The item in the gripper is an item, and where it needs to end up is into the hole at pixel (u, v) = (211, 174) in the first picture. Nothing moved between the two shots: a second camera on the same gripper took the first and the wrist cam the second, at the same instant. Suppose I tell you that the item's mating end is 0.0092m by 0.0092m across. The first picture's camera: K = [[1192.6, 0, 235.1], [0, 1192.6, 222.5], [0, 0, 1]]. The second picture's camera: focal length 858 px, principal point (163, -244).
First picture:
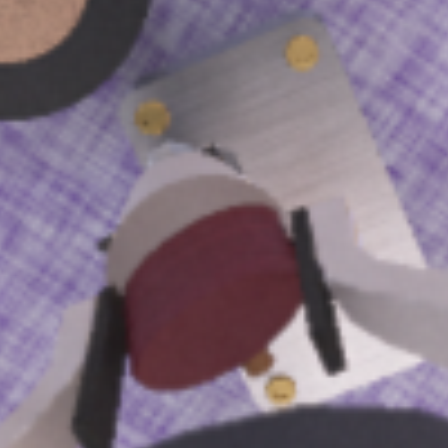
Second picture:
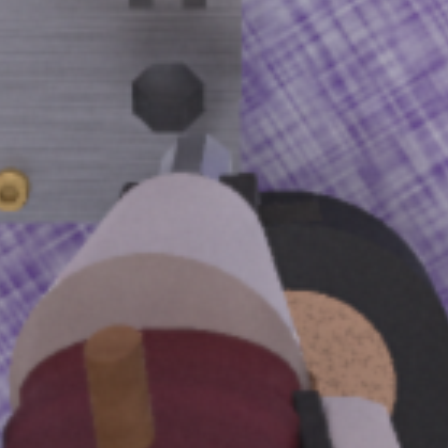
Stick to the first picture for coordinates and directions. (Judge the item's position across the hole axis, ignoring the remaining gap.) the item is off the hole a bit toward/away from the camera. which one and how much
toward, 2.5 mm

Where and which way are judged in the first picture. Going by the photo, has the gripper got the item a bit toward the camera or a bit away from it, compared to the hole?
A bit toward the camera, 2.5 mm.

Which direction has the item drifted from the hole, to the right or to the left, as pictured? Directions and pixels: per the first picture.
It has drifted to the left.

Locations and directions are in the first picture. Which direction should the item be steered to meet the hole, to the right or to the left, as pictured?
It should be steered to the right.

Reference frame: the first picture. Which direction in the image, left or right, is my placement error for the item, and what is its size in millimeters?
Left, 6.6 mm

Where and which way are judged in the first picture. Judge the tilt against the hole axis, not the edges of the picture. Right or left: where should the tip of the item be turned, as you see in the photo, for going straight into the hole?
right

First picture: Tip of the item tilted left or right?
Left

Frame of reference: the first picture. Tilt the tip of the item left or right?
Right
